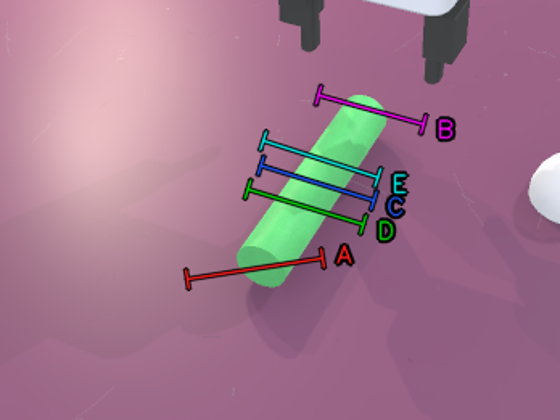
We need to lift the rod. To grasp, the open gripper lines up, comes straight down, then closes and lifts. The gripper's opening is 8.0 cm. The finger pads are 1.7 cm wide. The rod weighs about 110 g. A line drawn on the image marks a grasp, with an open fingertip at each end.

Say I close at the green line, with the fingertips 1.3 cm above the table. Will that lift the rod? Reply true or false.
true
